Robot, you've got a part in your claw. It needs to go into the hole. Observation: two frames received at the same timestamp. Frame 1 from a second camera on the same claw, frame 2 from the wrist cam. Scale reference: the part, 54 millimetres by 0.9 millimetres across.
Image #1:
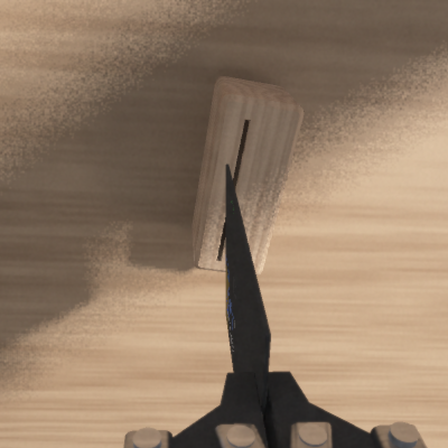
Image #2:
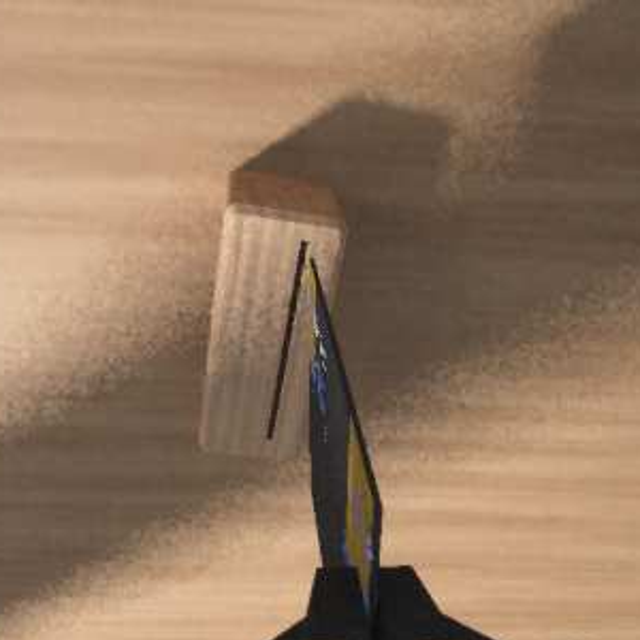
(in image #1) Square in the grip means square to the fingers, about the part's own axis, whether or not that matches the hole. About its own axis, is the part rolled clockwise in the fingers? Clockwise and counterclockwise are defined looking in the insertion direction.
no
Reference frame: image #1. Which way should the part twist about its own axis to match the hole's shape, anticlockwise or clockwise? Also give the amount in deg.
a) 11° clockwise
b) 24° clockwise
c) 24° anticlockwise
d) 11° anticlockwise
a
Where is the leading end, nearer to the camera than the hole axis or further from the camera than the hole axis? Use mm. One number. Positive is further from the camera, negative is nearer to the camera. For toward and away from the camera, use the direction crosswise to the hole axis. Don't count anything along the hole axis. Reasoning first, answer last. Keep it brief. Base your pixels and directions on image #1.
Image #1: leading end at (226, 245), hole at (231, 196)
Image #2: leading end at (311, 381), hole at (286, 348)
Let g be the gap along the axis, d the offset away from image #1's camera, and s the offset to the right in image #1
s ≈ -5.2 mm
In image #1 it looks 14.8 mm out along the axis: 0.37 g + 0.93 d + 0.03 s = 14.8
In image #2 it looks 7.7 mm out along the axis: 0.41 g - 0.91 d + 0.09 s = 7.7
Solving: g = 29.5 mm, d = 4.3 mm
=> +4.3
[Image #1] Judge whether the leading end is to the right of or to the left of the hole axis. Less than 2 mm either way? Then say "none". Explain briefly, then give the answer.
Leading end at (226, 245), hole at (231, 196)
Gap along the axis ≈ 29.7 mm
Pushed straight in, it lands at (220, 210)
Its miss has a component of 13.7 px to the left
Scale that way ≈ 2.65 px/mm
Offset = 13.7 / 2.65 = 5.2 mm
=> left
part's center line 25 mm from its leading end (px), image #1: (233, 284)
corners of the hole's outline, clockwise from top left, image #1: (244, 122), (249, 122), (220, 259), (216, 259)
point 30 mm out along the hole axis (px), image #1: (239, 230)
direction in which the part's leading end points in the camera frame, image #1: [-0.04, -0.60, 0.80]
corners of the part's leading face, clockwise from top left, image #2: (309, 264), (313, 264), (313, 478), (309, 478)
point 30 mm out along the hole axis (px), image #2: (293, 404)
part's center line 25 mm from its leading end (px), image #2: (322, 438)
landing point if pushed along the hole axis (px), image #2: (302, 328)
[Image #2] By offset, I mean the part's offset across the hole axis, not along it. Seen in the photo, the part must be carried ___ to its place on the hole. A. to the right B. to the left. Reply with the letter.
B
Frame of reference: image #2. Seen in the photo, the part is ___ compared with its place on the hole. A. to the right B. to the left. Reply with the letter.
A
